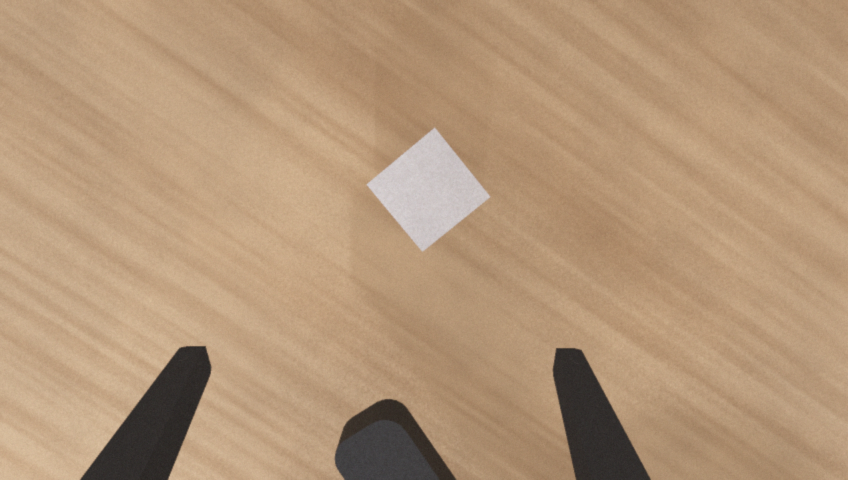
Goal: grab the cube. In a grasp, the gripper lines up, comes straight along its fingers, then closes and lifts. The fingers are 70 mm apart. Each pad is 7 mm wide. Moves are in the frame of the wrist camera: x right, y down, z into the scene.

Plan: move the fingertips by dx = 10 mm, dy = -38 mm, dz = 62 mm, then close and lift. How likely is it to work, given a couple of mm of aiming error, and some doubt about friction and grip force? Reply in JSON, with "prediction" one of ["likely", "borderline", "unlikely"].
{"prediction": "borderline"}

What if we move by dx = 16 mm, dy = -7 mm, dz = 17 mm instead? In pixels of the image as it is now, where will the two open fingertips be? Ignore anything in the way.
[305, 312] and [607, 313]

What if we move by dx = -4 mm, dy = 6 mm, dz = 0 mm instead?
[187, 385] and [532, 387]
